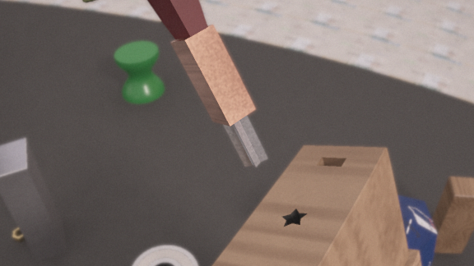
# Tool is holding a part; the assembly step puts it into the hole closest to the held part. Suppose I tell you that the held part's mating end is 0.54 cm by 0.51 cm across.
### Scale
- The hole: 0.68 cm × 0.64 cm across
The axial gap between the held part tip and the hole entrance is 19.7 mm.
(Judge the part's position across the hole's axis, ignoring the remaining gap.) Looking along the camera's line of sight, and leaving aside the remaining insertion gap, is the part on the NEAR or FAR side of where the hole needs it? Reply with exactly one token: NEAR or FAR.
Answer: NEAR

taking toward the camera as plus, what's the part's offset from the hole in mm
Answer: +2.5 mm

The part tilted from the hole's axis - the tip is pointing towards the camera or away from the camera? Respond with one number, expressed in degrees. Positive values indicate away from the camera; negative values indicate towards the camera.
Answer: -5

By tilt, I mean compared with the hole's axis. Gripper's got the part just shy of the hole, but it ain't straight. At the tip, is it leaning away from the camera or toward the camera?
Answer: Toward

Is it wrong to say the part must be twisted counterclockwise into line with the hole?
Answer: No

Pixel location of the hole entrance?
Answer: [293, 217]

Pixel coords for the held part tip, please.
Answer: [256, 161]

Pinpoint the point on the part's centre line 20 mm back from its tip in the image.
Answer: [215, 79]

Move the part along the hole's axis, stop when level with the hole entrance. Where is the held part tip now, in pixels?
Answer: [285, 228]

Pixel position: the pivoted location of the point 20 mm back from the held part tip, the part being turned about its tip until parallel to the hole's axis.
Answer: [221, 79]
